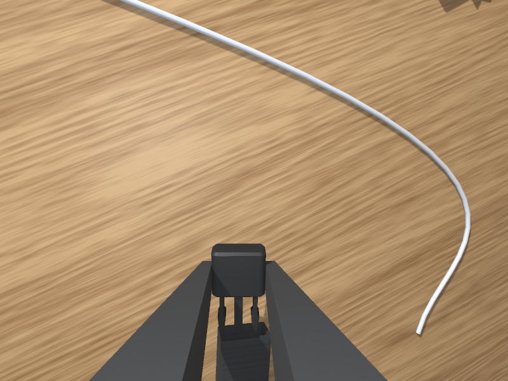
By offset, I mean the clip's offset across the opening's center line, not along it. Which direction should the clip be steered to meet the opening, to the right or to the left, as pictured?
It should be steered to the right.
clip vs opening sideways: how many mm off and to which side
2.4 mm, left
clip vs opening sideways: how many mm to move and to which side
2.4 mm, right
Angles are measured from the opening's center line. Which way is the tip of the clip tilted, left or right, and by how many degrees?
Right, 2 degrees
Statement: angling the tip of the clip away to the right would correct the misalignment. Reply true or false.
false
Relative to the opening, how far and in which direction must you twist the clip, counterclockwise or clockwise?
Twist it 13° counterclockwise.
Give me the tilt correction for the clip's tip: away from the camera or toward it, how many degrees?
Toward the camera, 6°
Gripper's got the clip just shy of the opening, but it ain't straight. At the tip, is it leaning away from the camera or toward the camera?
Away
